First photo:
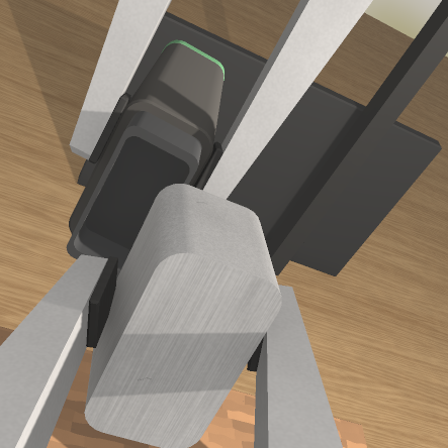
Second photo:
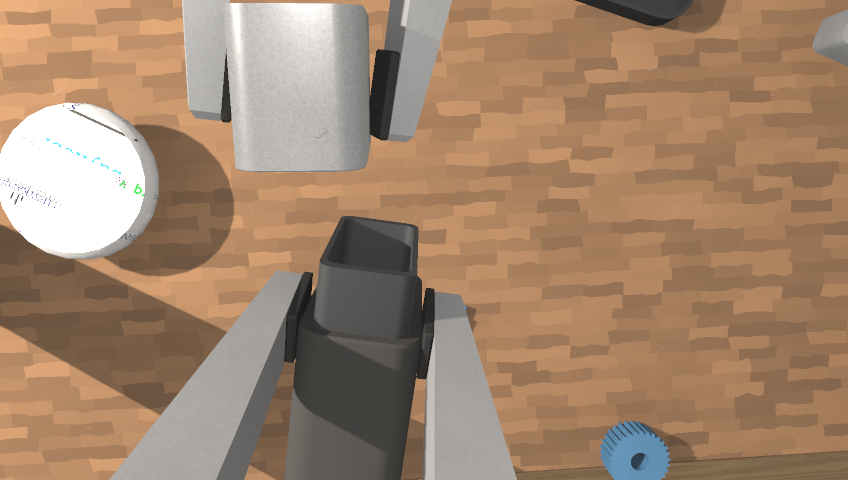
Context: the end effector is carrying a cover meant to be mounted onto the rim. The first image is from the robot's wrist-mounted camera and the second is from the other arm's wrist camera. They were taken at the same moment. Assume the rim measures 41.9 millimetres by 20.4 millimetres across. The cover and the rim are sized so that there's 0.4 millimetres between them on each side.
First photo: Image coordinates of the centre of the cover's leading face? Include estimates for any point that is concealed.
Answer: (176, 277)

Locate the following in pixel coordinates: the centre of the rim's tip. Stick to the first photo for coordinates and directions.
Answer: (130, 208)

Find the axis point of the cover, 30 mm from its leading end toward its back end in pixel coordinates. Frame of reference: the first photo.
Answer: (180, 357)

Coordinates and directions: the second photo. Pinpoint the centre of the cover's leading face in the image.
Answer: (311, 153)

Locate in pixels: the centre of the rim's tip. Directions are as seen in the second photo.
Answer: (374, 242)

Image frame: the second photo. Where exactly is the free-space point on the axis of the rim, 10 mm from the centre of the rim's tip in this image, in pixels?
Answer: (380, 200)

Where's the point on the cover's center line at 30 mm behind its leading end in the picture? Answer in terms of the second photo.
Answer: (305, 14)

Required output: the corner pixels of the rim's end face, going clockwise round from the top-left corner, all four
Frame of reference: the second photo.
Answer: (342, 214), (418, 224), (417, 278), (317, 264)

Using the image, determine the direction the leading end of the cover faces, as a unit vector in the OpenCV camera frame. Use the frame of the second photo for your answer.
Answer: [0.00, 0.96, 0.28]

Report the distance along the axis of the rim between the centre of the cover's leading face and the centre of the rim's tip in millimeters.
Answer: 18.2 mm

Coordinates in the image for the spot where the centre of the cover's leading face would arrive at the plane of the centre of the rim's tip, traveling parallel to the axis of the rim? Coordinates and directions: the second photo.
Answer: (304, 229)

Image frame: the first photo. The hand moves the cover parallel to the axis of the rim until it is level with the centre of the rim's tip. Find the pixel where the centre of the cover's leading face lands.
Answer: (183, 243)

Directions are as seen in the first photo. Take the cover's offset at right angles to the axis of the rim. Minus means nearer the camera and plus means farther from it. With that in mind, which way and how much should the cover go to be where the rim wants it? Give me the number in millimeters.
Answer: -5.8 mm

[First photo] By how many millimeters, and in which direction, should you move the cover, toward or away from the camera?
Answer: 5.8 mm toward the camera

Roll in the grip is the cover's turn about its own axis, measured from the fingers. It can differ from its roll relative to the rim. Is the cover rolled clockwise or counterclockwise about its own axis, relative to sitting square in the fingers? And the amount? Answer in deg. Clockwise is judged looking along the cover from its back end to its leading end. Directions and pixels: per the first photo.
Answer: clockwise, 18°

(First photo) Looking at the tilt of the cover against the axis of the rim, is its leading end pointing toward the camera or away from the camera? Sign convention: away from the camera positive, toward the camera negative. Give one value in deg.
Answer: -1

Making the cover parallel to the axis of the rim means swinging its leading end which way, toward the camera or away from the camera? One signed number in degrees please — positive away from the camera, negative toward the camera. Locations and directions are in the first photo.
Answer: +1

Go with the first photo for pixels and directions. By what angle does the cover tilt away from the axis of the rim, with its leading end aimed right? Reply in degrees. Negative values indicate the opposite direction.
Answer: -8

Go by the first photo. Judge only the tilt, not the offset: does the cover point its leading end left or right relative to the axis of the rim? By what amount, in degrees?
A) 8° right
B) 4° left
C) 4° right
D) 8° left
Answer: D

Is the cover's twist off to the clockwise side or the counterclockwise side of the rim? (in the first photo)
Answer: counterclockwise

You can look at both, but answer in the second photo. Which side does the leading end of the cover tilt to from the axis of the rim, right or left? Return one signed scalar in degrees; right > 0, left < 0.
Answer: +8

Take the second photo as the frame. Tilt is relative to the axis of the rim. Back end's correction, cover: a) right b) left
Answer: a
